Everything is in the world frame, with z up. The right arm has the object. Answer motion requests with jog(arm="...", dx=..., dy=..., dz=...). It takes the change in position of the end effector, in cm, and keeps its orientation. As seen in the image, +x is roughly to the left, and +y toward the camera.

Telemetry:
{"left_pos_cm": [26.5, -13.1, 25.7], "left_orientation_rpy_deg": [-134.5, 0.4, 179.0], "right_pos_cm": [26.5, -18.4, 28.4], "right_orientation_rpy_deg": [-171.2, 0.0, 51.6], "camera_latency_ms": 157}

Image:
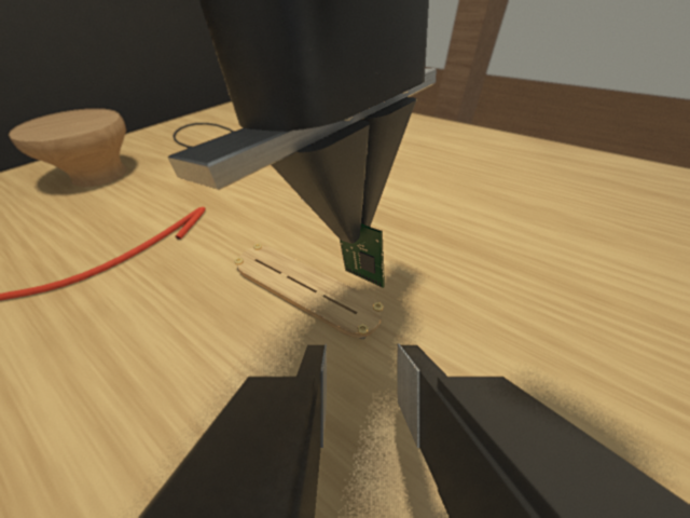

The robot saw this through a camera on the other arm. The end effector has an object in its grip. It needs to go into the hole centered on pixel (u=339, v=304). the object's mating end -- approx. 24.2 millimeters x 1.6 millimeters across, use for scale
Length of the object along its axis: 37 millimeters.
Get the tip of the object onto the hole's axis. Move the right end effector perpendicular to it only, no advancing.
jog(arm="right", dx=1.3, dy=-0.5, dz=0.0)
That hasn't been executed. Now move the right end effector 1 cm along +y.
jog(arm="right", dx=0.0, dy=1.0, dz=0.0)
